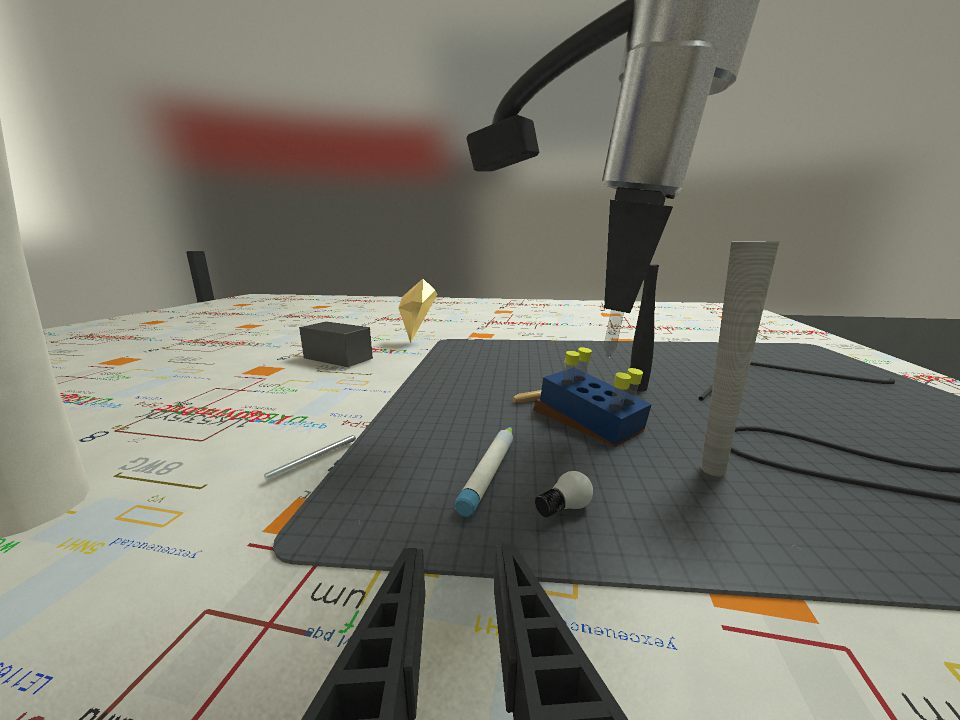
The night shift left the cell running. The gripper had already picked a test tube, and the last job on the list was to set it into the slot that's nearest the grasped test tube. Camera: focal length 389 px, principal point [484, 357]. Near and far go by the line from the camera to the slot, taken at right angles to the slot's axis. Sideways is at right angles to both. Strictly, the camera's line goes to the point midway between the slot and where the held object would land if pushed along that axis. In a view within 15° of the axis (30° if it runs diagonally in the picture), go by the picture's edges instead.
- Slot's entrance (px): [598, 398]
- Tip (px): [607, 356]
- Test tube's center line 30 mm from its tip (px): [615, 318]
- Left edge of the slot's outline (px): [592, 396]
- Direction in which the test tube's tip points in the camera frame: [-0.07, 0.92, 0.39]
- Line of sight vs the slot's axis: 64 degrees
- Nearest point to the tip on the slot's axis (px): [607, 357]
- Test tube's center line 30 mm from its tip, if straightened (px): [616, 318]
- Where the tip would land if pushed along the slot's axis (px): [598, 398]
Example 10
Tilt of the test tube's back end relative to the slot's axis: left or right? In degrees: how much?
0 degrees
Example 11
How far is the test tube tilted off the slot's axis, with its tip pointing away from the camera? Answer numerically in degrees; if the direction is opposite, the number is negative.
0
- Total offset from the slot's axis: 0 mm
